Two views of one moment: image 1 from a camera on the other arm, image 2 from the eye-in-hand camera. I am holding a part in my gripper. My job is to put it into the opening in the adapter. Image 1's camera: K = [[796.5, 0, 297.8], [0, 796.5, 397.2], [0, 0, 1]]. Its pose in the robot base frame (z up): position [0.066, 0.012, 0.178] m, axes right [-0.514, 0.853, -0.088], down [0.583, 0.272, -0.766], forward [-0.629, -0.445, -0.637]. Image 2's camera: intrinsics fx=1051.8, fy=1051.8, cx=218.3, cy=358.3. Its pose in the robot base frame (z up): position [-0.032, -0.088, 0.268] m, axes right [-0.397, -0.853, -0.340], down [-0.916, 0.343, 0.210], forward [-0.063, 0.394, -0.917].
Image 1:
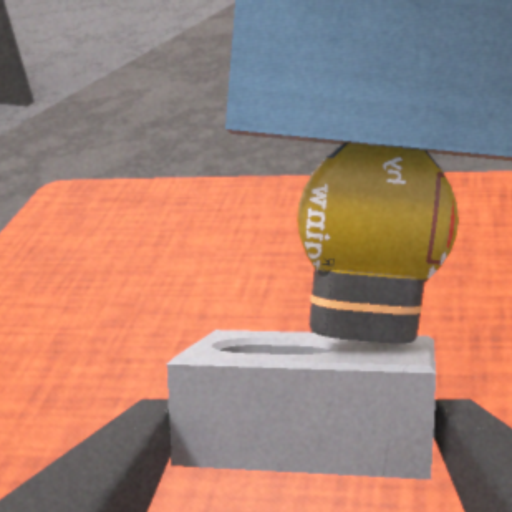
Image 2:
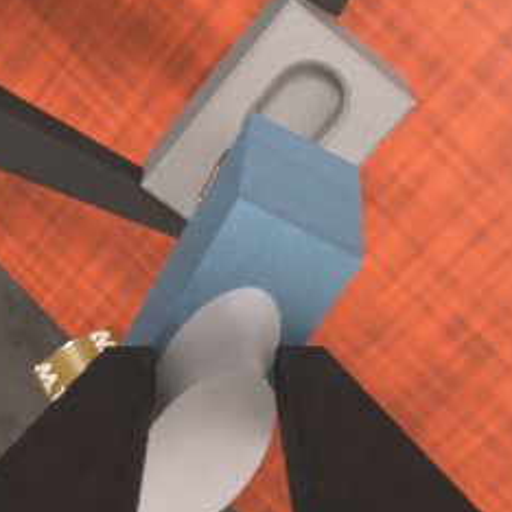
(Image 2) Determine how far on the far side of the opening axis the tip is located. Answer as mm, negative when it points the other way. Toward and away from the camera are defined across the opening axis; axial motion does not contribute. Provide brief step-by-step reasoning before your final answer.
Image 2: tip at [239, 186], opening at [294, 118]
Image 1: tip at [362, 334], opening at [275, 345]
Let g be the gap along the axis, d the offset away from image 2's camera, and s the offset to the right in image 2
s ≈ -9.4 mm
In image 2 it looks 8.8 mm out along the axis: 0.31 g + 0.95 d + 0.09 s = 8.8
In image 1 it looks 1.6 mm out along the axis: 0.98 g + 0.1 d + 0.15 s = 1.6
Solving: g = 2.1 mm, d = 9.5 mm
Answer: +9.5
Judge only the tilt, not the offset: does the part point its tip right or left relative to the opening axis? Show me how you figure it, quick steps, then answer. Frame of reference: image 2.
Tip at [239, 186]
50 mm back along its center line: [212, 366]
If it were straight, that would be at [240, 344]
The difference has a component of 30.8 px left
At about 8.45 px/mm, that's 30.8 / 8.45 = 3.6 mm
Its back end leans asin(3.6 / 50) = 4° that way, so its tip points right
Answer: Right
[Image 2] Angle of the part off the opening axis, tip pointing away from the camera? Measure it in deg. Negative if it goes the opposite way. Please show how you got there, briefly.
If it were straight, the part would be seen about 21° from end-on
It's seen about 25° from end-on
Its back end leans 25 - 21 = 4° away from the camera, so its tip points toward the camera
Answer: -4
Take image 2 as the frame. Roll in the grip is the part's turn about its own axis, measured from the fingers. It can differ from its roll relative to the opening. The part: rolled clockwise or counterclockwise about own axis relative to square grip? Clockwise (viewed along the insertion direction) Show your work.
Across its tip, its midline runs from [212, 172] to [265, 199]
Square in the fingers, that would run from [209, 185] to [269, 187]
So it's rolled about 27° clockwise
Answer: Clockwise
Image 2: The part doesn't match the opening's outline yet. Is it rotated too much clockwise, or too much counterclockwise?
It's rotated too much counterclockwise.
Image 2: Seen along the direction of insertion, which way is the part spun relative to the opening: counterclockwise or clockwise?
It's spun counterclockwise.
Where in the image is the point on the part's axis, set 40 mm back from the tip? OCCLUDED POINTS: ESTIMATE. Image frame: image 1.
[395, 45]
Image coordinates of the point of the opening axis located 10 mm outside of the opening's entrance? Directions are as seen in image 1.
[274, 279]
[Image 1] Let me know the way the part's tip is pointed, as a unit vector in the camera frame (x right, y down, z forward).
[-0.09, 0.96, 0.27]
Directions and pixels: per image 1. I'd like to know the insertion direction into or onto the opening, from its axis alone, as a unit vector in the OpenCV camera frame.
[0.00, 0.97, 0.25]
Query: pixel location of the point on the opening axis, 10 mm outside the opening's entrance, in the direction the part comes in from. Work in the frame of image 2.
[298, 140]
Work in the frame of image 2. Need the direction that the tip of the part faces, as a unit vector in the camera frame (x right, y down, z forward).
[0.08, -0.56, 0.82]
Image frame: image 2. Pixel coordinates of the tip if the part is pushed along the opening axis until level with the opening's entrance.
[239, 181]
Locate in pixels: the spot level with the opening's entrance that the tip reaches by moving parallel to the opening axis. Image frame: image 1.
[362, 348]
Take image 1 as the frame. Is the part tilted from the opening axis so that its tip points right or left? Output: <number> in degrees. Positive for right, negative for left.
-5
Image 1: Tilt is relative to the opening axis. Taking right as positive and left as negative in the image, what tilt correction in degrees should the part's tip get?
5°
